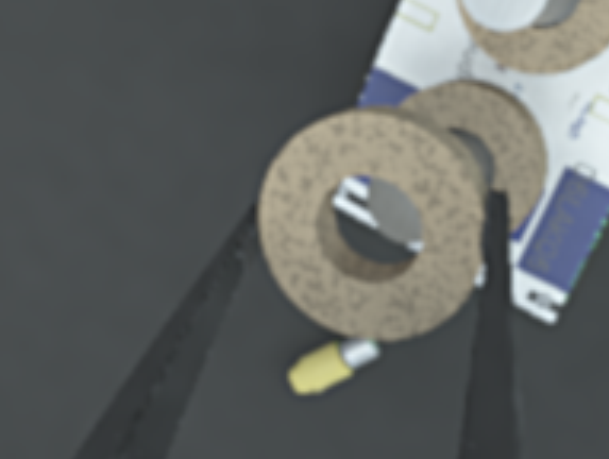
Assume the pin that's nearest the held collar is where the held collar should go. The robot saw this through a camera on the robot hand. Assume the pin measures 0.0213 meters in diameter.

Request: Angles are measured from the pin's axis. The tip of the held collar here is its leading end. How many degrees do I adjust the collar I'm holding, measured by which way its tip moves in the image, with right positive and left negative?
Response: 8°

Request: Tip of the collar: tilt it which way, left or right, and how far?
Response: 8° to the right
